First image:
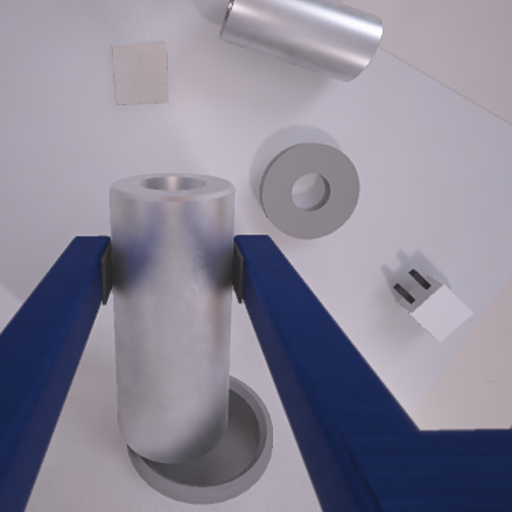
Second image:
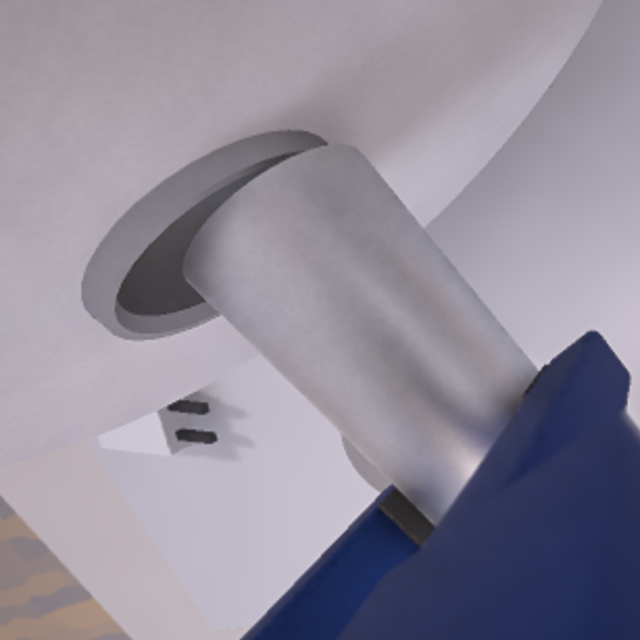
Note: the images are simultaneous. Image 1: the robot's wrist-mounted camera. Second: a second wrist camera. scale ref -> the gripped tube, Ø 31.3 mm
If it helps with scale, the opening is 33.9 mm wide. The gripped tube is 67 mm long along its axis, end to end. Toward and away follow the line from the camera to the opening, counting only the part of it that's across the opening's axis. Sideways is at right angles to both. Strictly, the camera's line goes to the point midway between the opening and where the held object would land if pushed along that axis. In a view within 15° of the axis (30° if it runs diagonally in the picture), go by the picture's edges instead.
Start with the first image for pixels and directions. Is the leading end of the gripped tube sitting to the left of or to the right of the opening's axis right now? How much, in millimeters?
7 mm left

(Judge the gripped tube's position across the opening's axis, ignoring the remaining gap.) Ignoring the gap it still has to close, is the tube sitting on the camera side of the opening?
No

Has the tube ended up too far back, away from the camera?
Yes

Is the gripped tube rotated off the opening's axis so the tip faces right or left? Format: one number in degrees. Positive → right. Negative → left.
-1

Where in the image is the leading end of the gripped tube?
(173, 411)

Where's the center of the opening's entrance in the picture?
(198, 419)

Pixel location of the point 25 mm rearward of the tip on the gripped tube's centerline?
(172, 333)

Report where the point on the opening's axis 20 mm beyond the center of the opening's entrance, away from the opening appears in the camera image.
(197, 356)

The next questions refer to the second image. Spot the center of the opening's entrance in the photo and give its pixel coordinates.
(239, 251)

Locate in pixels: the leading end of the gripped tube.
(280, 220)

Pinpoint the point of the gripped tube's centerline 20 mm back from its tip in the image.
(381, 331)

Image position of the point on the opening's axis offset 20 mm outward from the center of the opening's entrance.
(345, 358)

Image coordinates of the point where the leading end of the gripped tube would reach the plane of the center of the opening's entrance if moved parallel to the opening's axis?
(278, 217)

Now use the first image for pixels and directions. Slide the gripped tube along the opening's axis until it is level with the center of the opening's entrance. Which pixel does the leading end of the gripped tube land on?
(173, 413)
